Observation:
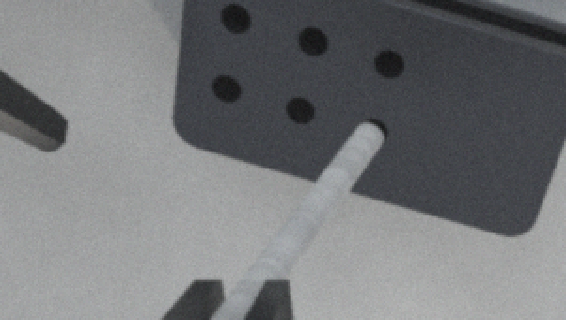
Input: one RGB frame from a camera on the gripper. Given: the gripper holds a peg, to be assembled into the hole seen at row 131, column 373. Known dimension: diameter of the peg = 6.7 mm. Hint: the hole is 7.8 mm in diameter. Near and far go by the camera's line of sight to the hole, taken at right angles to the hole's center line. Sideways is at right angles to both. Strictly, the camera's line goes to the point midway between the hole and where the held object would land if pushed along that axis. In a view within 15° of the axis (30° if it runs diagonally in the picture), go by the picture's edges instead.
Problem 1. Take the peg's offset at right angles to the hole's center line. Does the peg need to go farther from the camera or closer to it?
Farther from the camera, by 11.7 mm.
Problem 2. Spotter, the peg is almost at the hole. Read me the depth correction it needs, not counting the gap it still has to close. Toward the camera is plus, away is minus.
-11.7 mm
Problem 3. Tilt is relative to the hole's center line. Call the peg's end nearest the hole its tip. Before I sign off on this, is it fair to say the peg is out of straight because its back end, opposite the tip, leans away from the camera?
Yes
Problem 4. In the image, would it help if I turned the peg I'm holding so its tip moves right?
No
